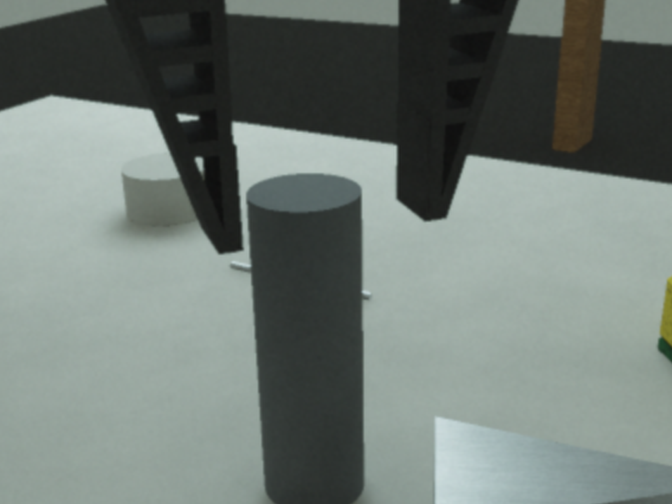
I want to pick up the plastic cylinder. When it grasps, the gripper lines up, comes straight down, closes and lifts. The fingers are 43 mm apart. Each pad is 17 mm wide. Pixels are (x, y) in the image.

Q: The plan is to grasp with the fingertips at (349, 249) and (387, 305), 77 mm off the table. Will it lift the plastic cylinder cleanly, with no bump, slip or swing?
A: No.
